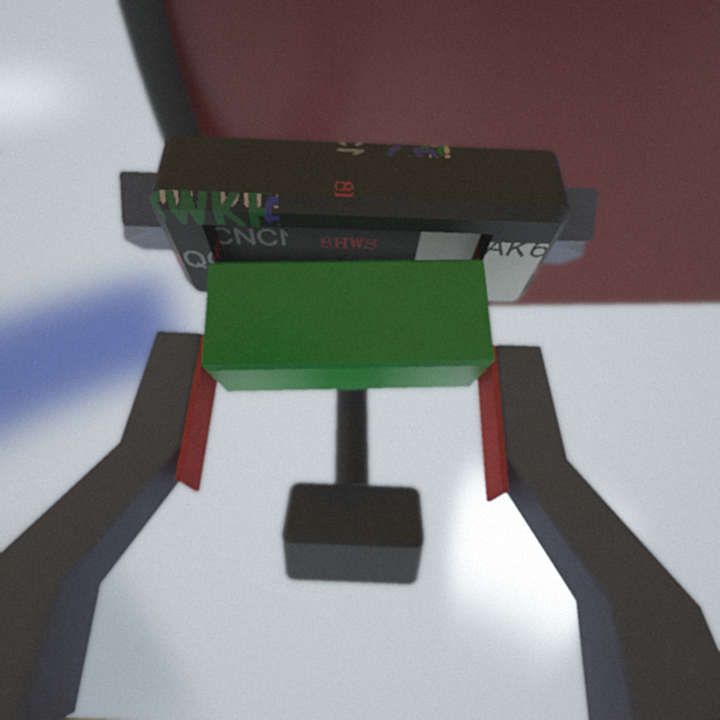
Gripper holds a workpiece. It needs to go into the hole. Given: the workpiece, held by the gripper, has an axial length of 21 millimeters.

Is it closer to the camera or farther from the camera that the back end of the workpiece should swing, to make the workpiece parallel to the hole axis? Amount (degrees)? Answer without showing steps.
Closer, 8 deg

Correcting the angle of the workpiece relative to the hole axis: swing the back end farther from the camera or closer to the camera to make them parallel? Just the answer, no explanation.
Closer

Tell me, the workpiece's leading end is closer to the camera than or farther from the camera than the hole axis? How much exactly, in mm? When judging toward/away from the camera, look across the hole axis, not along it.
Closer, 1 mm

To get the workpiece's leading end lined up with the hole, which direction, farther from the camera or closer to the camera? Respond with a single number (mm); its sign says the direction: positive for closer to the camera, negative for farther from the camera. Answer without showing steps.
-1

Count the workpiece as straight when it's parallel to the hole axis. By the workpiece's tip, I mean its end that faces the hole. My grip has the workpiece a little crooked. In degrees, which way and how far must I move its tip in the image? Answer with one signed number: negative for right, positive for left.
-2°

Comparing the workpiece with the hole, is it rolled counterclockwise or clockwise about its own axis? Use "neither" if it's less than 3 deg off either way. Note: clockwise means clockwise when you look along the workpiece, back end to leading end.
neither

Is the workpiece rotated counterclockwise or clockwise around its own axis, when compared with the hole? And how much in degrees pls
Counterclockwise, 1 deg

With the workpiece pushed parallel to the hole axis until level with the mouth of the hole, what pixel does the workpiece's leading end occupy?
[347, 259]

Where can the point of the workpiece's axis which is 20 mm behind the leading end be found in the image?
[349, 375]

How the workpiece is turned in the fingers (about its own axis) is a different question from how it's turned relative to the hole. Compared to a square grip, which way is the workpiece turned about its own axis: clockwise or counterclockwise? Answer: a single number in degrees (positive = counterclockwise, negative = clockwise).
0

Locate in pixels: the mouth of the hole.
[348, 263]

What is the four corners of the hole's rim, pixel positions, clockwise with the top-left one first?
[201, 224], [494, 234], [468, 295], [224, 288]

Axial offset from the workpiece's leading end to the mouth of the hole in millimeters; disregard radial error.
5 mm

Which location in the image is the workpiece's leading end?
[347, 279]
